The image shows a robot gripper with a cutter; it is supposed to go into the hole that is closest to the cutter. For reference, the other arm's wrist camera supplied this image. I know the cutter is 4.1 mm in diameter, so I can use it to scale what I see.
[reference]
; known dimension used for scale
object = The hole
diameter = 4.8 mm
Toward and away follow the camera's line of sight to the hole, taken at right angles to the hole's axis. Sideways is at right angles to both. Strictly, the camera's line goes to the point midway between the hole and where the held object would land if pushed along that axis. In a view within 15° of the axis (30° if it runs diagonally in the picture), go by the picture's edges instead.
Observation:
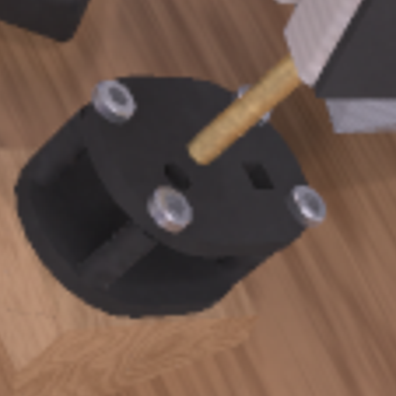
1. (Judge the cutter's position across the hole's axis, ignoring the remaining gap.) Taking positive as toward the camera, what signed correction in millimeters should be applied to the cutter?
-2 mm
